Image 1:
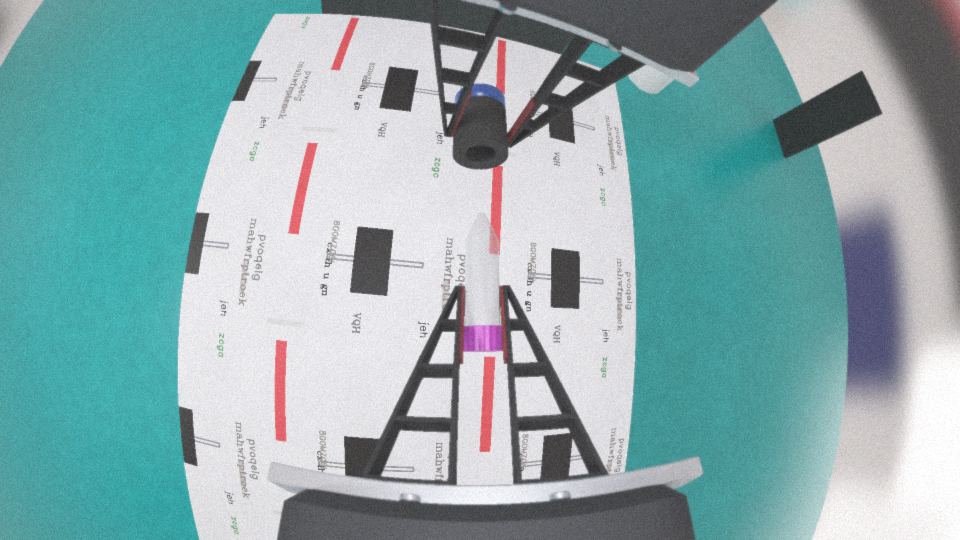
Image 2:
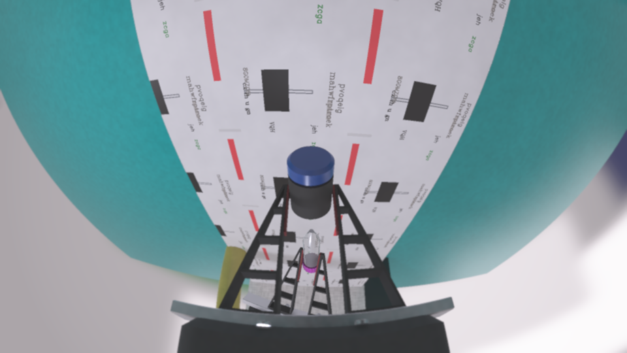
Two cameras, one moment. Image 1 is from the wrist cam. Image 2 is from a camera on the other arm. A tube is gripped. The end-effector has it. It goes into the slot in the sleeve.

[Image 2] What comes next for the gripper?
It's lined up and straight, so guide it straight in.
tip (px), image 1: (481, 214)
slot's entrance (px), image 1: (480, 155)
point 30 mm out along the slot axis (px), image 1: (481, 216)
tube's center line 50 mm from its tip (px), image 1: (483, 337)
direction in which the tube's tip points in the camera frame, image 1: [-0.01, -0.96, 0.28]
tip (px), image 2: (311, 230)
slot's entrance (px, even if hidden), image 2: (311, 203)
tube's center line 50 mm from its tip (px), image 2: (311, 262)
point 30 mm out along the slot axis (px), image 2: (311, 231)
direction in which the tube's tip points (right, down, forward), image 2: [0.01, -0.77, -0.64]
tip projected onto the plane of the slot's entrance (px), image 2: (311, 203)
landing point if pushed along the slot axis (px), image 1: (480, 155)
